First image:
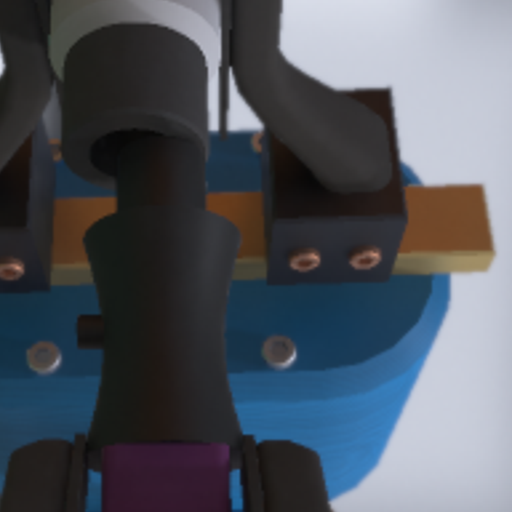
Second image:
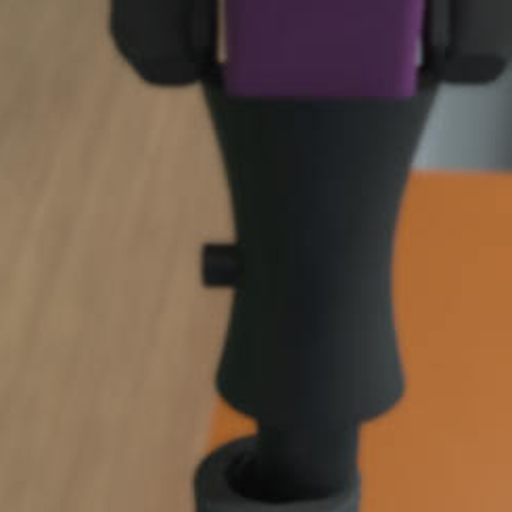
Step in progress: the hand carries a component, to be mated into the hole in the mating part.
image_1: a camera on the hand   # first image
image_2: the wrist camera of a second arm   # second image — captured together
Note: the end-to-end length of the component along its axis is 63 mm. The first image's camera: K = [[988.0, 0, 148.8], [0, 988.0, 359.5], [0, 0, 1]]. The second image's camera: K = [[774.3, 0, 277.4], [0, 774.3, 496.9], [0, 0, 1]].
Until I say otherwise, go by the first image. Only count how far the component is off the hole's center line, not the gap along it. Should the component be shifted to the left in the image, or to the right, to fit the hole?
It should be shifted to the left.
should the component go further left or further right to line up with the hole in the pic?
further left
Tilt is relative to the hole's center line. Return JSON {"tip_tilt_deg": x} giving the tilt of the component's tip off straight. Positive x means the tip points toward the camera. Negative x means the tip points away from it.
{"tip_tilt_deg": 3}
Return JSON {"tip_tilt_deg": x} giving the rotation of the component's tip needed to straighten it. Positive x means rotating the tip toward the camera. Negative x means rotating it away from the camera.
{"tip_tilt_deg": -3}
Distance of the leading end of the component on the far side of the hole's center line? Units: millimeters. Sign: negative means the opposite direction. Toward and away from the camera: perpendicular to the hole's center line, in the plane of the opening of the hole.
0
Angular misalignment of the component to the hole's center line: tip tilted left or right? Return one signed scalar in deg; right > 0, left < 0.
-1
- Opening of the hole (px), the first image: (135, 155)
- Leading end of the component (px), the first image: (160, 158)
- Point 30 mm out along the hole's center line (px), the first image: (133, 443)
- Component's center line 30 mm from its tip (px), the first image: (165, 450)
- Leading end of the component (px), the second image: (306, 470)
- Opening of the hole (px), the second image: (277, 473)
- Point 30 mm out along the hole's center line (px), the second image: (275, 93)
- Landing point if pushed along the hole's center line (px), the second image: (306, 473)
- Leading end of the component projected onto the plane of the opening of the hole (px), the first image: (160, 155)
